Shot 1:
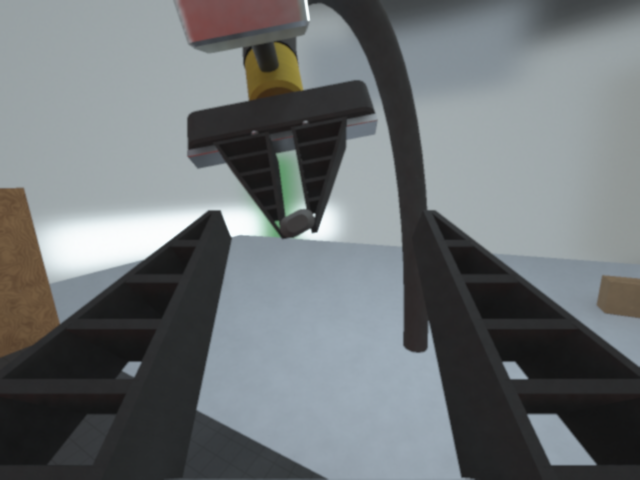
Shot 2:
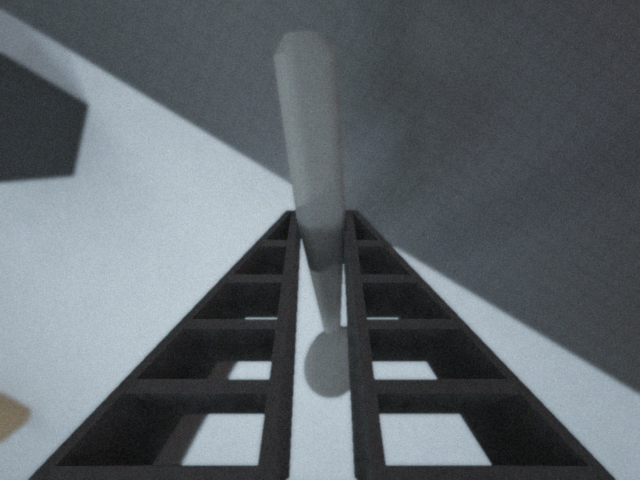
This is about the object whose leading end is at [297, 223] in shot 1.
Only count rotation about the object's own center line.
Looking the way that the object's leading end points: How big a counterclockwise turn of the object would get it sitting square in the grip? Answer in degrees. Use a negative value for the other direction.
+18
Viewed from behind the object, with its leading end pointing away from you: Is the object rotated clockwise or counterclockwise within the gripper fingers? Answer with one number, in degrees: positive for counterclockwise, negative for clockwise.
-18
